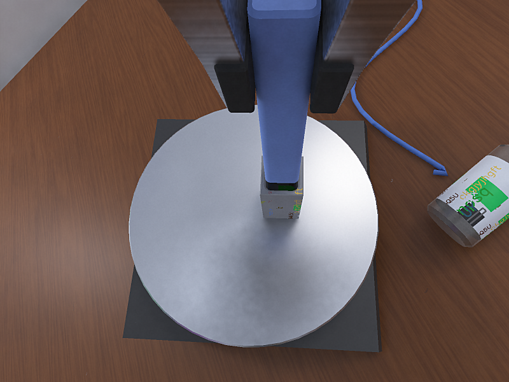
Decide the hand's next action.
It's lined up and straight, so guide it straight in.
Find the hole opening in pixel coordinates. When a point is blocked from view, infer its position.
x=282, y=174
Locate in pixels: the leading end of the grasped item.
x=282, y=168
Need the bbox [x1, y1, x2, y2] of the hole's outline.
[265, 159, 298, 190]
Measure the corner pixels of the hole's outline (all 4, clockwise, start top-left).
x=266, y=159, x=298, y=160, x=298, y=190, x=265, y=189
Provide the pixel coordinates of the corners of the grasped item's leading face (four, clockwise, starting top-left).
x=268, y=155, x=296, y=155, x=296, y=181, x=267, y=181
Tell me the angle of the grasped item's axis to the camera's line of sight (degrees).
23°
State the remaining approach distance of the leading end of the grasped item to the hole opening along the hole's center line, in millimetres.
7.3 mm
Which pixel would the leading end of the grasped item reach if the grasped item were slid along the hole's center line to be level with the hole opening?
x=281, y=175
